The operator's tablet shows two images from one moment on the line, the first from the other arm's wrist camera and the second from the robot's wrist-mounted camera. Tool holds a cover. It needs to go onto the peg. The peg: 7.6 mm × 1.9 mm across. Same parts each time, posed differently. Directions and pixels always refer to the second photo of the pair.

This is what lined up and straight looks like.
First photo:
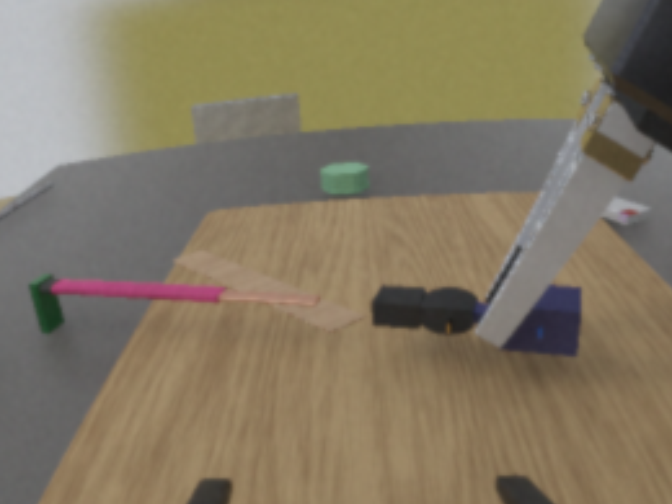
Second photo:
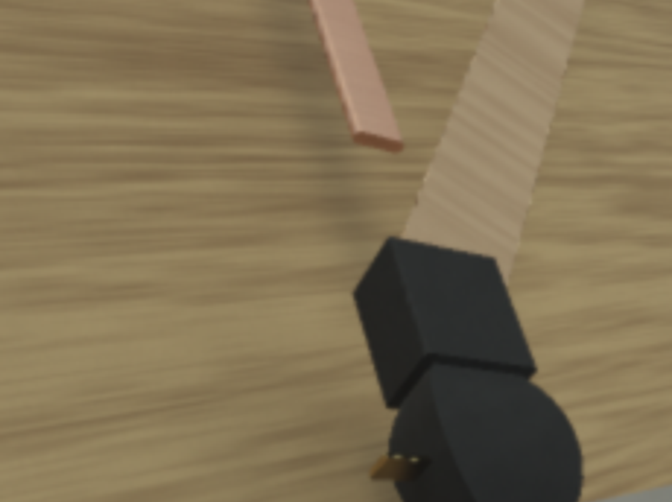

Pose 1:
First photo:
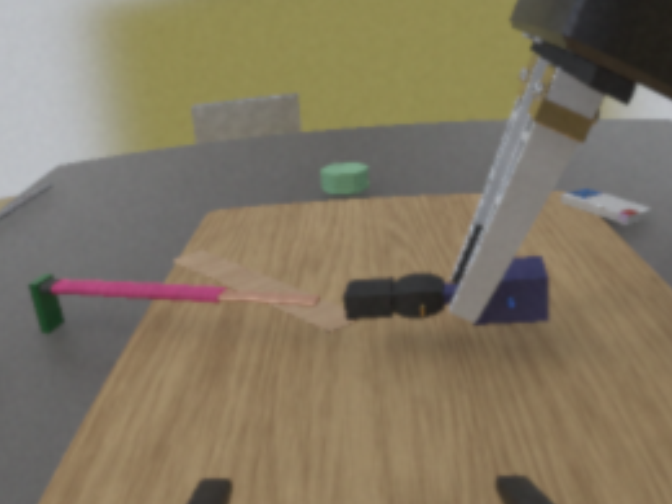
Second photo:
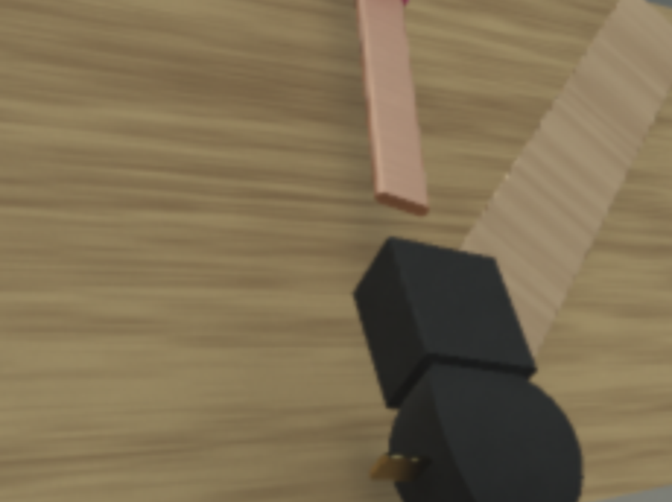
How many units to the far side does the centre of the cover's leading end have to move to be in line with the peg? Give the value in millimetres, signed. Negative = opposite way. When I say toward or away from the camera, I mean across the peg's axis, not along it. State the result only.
-0.5
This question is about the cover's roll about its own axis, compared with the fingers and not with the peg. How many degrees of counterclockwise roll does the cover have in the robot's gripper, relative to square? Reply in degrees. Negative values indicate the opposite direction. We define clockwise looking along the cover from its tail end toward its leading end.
0
